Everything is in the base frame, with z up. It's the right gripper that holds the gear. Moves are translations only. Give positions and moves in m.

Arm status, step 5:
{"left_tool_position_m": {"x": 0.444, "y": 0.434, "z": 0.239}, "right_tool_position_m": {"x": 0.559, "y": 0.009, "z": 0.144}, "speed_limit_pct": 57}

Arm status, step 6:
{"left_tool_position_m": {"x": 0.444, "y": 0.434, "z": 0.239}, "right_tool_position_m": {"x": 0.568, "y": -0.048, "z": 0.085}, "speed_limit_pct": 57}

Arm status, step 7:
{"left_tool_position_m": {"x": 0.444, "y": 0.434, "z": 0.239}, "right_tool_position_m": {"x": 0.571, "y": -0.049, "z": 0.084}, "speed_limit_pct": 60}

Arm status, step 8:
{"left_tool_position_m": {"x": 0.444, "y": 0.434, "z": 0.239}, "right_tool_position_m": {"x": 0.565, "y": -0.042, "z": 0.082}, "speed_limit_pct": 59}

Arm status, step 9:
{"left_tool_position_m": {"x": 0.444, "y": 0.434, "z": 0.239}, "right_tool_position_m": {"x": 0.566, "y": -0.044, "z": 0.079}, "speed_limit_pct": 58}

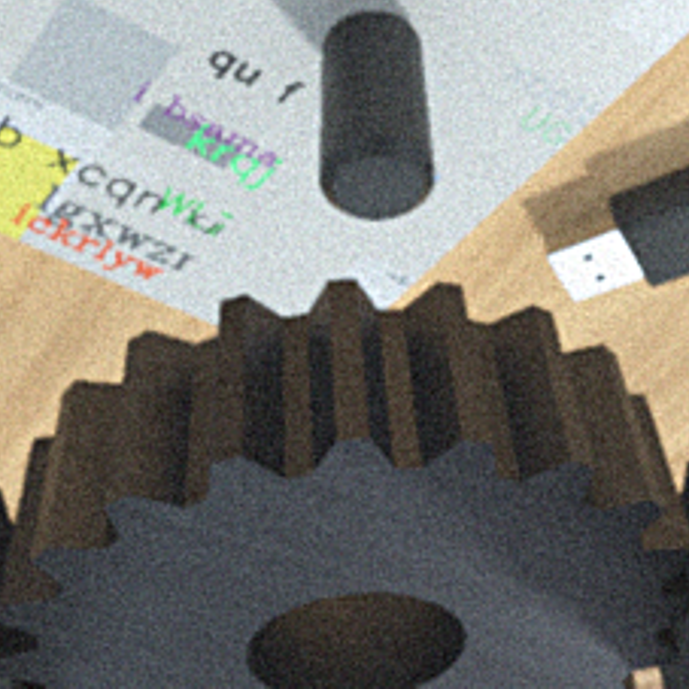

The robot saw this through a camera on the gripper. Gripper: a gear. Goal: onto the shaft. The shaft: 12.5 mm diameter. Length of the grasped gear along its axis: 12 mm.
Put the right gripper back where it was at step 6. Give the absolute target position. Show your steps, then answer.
Now at {"x": 0.566, "y": -0.044, "z": 0.079}
Move by {"x": 0.002, "y": -0.004, "z": 0.006}
x: 0.566 + 0.002 = 0.568
y: -0.044 - 0.004 = -0.048
z: 0.079 + 0.006 = 0.085
So: {"x": 0.568, "y": -0.048, "z": 0.085}
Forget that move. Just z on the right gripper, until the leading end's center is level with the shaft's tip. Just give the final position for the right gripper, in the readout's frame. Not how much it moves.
{"x": 0.566, "y": -0.044, "z": 0.045}
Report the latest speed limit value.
58%
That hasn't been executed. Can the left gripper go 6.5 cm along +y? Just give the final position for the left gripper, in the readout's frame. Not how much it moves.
{"x": 0.444, "y": 0.499, "z": 0.239}
